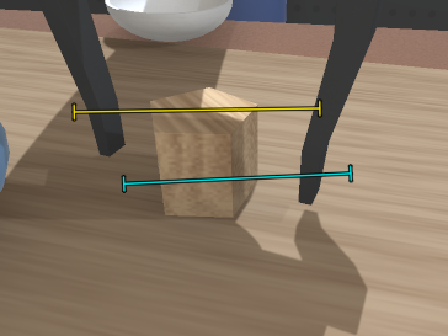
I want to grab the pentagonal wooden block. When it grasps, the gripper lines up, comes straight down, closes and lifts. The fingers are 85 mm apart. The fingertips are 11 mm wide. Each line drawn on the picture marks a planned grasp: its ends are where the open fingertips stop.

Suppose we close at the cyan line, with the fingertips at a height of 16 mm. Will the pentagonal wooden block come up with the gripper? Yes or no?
Yes
